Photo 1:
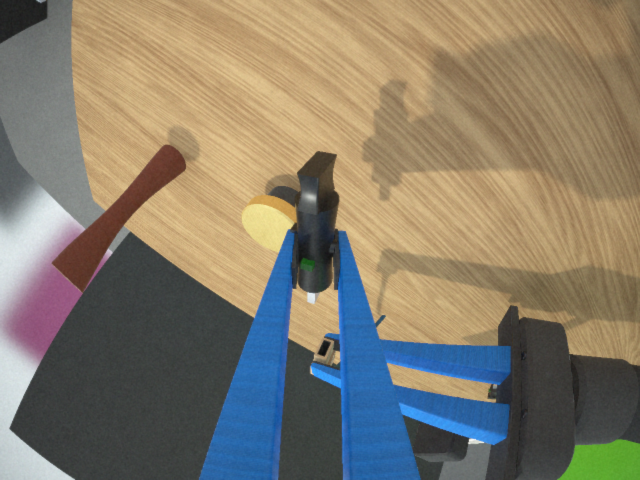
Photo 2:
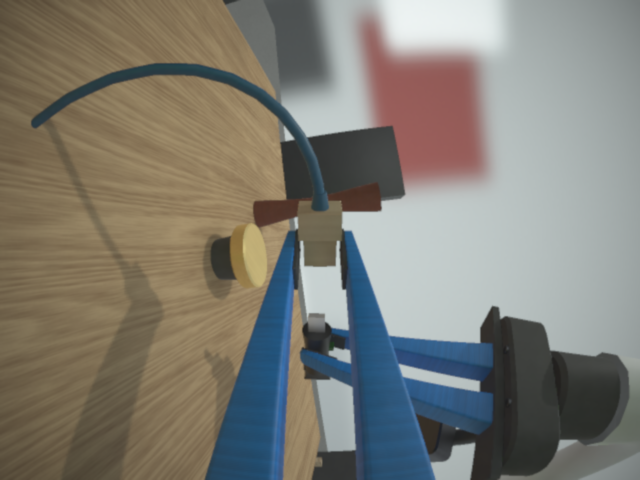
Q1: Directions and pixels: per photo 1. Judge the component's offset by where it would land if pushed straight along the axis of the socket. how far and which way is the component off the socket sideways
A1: 6 mm left

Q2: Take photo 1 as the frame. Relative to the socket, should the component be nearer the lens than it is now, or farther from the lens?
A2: Nearer

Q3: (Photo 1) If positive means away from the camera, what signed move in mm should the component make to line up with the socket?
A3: -4 mm

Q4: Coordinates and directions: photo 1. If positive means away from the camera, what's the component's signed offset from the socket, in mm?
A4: +4 mm

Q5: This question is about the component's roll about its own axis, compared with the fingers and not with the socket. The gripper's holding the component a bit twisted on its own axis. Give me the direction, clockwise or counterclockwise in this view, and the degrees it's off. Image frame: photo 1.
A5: Clockwise, 19°

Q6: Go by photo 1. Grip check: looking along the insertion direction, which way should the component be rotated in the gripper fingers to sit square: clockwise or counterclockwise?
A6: Counterclockwise

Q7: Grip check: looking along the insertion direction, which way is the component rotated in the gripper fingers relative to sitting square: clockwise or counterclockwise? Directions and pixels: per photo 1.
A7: Clockwise
